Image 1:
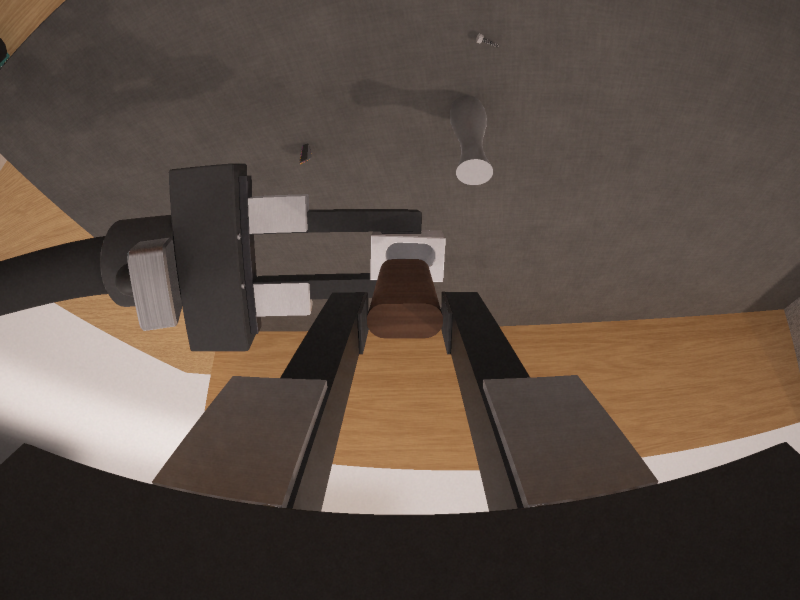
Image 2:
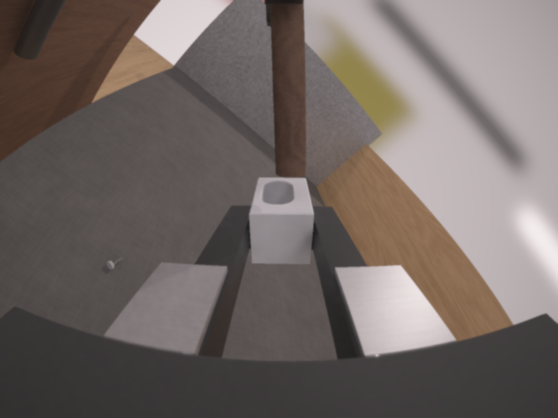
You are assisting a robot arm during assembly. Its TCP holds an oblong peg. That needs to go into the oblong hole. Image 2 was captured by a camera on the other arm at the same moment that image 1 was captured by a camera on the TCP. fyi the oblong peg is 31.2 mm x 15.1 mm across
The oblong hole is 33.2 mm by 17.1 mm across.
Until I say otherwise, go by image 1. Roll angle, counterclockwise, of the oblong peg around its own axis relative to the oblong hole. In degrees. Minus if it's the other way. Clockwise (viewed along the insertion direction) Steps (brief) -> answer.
Across its tip, its midline runs from (380, 270) to (429, 270)
Matched to the oblong hole, that would run from (380, 270) to (429, 271)
So it's rolled about 2° counterclockwise
=> 2

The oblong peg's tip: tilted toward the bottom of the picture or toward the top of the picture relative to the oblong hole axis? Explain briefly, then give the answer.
Tip at (404, 270)
50 mm back along its center line: (404, 293)
If it were straight, that would be at (404, 296)
The difference has a component of 3.2 px toward the top of the picture
At about 1.87 px/mm, that's 3.2 / 1.87 = 1.7 mm
Its tail end leans asin(1.7 / 50) = 2° that way, so its tip points toward the bottom of the picture
=> down

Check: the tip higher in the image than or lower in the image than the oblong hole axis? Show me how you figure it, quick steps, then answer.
Tip at (404, 270), oblong hole at (410, 255)
Gap along the axis ≈ 14.9 mm
Pushed straight in, it lands at (404, 265)
Its miss has a component of 9.3 px toward the bottom of the picture
Scale that way ≈ 1.46 px/mm
Offset = 9.3 / 1.46 = 6.4 mm
=> lower
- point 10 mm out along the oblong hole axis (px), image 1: (410, 259)
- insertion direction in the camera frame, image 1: [0.01, -0.33, 0.94]
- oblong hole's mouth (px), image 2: (277, 191)
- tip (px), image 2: (289, 168)
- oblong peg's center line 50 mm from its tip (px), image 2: (287, 71)
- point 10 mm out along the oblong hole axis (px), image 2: (277, 174)
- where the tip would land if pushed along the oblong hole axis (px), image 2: (289, 193)

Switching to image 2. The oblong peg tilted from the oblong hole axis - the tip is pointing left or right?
right

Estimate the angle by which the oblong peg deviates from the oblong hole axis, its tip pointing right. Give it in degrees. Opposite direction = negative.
2

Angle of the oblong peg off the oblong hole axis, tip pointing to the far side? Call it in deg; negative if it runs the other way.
0
